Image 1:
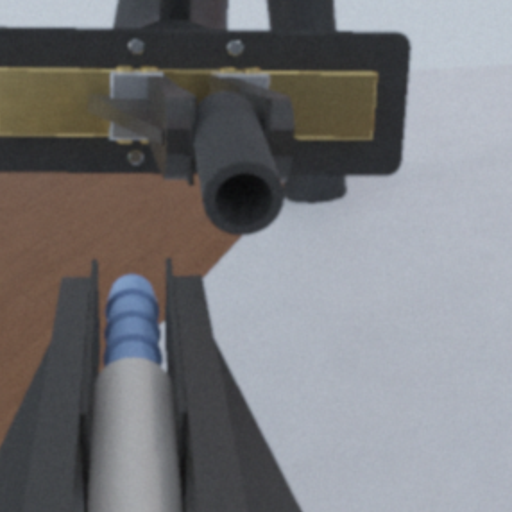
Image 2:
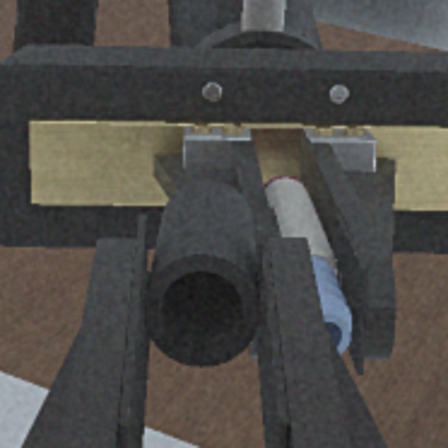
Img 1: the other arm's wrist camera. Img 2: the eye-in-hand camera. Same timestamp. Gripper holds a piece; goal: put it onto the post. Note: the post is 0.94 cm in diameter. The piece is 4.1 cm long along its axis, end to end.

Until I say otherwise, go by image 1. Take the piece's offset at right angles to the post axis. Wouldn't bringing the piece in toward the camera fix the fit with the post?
No
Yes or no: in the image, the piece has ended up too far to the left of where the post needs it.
No
